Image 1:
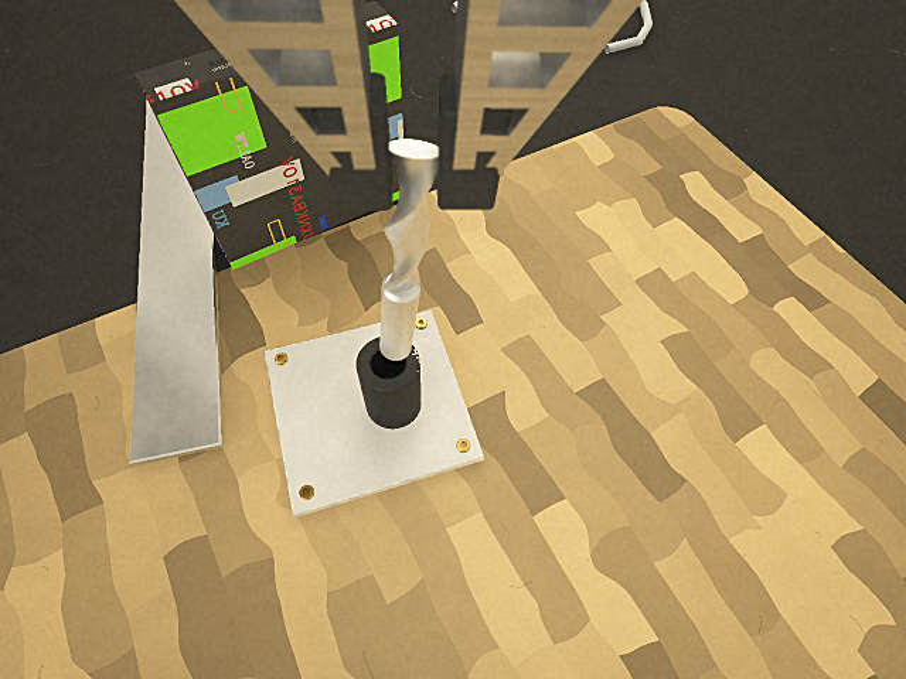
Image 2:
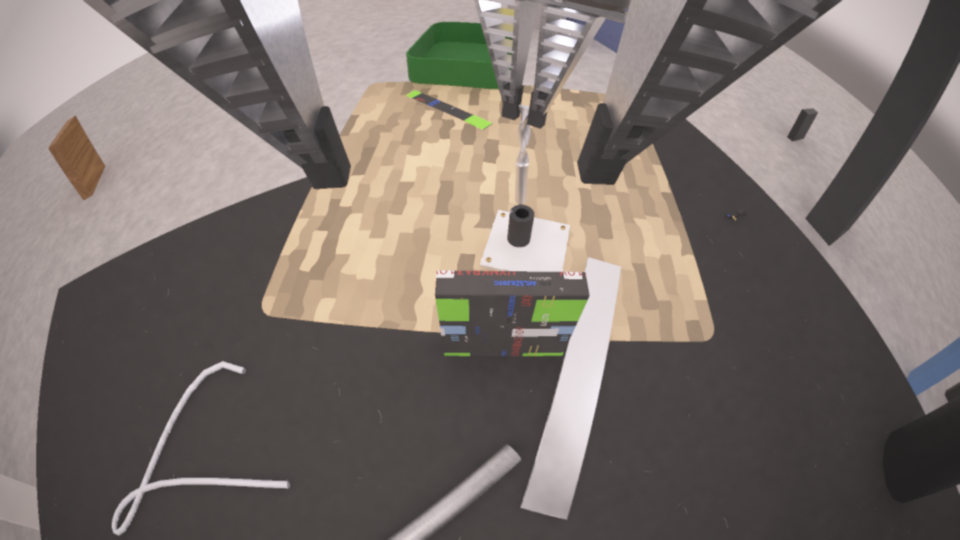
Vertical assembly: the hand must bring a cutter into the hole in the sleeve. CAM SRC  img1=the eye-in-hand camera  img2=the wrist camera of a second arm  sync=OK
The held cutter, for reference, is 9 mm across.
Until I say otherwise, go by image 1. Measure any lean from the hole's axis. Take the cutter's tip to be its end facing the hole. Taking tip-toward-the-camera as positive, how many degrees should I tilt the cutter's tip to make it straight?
5.1 degrees

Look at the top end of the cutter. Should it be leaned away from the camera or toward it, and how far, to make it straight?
Away from the camera, 5.1 degrees

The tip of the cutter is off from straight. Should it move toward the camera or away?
toward

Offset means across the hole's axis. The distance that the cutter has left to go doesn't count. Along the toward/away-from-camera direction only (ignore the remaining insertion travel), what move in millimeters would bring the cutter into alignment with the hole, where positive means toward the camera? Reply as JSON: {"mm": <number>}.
{"mm": -1}

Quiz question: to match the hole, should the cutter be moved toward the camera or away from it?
Away from it

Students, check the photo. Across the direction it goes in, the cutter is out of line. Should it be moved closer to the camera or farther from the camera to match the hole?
Farther

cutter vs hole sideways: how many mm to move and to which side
3 mm, left

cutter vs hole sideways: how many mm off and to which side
3 mm, right

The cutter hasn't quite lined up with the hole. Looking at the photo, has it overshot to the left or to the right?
It has overshot to the right.

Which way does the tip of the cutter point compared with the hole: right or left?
Left
